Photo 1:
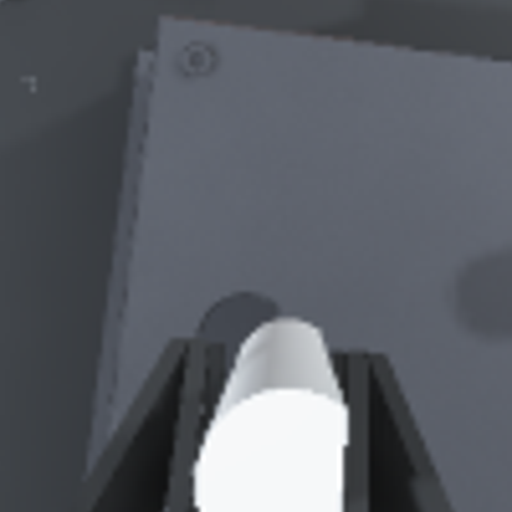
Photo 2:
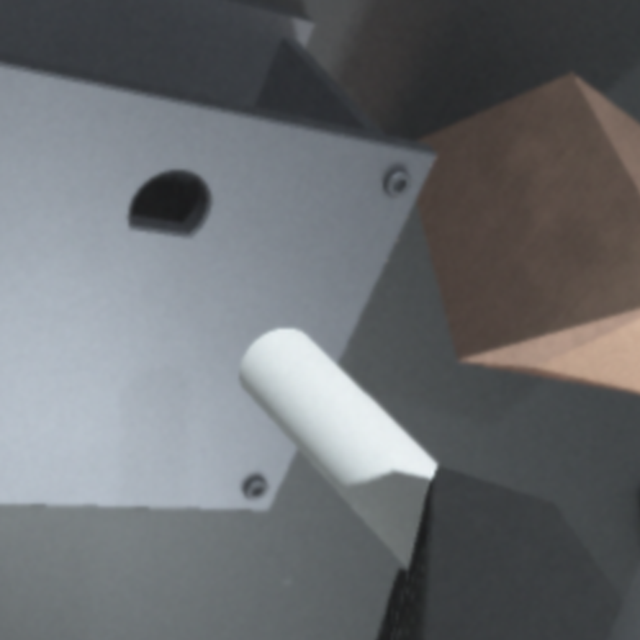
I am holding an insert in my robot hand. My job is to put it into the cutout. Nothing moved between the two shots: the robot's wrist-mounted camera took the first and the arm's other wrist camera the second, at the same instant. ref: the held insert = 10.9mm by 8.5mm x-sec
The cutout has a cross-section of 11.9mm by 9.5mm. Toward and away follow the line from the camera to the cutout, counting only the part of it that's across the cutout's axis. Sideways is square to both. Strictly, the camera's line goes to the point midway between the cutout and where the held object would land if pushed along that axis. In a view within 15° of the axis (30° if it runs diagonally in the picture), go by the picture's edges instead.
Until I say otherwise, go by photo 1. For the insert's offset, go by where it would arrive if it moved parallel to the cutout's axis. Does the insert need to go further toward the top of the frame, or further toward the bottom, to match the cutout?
Further toward the top

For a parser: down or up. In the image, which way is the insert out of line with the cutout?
down

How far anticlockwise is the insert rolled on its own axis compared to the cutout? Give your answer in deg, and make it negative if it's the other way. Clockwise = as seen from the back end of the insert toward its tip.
2

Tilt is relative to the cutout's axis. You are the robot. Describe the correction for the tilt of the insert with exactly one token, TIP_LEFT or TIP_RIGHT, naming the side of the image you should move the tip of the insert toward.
TIP_LEFT

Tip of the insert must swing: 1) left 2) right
1

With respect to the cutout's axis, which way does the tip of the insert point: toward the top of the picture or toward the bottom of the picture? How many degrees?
0°

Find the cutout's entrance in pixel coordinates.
(245, 343)

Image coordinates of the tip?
(287, 370)

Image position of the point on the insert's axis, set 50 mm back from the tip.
(287, 416)

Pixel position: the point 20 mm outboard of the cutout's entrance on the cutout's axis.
(266, 352)

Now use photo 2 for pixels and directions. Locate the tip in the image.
(277, 366)

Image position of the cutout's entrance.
(170, 209)

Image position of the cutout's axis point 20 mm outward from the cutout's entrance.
(226, 288)

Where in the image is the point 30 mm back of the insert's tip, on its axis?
(394, 487)

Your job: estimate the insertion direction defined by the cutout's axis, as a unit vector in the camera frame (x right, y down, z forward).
[-0.47, -0.66, 0.58]

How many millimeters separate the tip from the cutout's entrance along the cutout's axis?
38.2 mm

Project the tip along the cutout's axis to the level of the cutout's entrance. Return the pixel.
(164, 208)

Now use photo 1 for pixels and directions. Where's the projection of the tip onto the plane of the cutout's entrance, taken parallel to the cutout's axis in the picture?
(245, 350)
